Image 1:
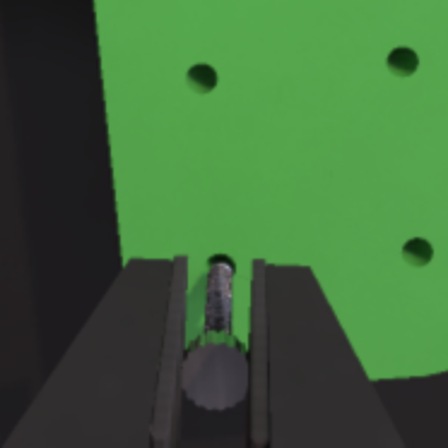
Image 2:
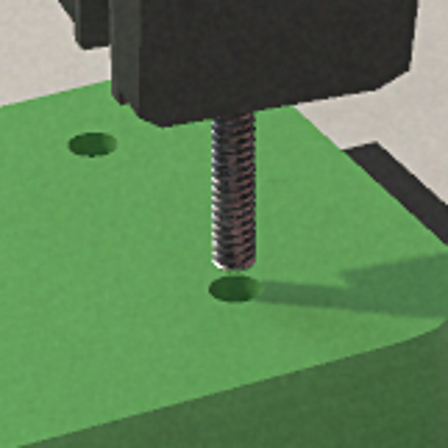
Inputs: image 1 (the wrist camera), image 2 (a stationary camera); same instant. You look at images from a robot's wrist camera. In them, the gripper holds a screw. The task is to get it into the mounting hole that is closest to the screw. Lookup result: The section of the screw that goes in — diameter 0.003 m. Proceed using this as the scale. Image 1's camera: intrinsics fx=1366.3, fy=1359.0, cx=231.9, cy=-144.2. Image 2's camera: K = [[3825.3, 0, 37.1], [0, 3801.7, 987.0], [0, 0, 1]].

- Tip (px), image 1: (219, 275)
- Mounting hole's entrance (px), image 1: (220, 268)
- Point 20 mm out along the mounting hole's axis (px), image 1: (215, 353)
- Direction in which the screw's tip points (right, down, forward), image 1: [0.01, -0.13, 0.99]
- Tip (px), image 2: (234, 262)
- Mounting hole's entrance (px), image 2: (235, 288)
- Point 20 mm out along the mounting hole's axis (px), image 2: (234, 15)
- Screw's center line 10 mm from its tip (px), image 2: (233, 127)
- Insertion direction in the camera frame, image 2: [0.04, 0.76, 0.65]
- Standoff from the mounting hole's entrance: 0.2 cm
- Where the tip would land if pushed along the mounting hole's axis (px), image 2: (234, 289)
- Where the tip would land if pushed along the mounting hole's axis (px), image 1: (220, 267)
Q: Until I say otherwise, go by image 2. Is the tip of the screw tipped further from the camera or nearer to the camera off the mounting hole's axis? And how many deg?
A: 0°
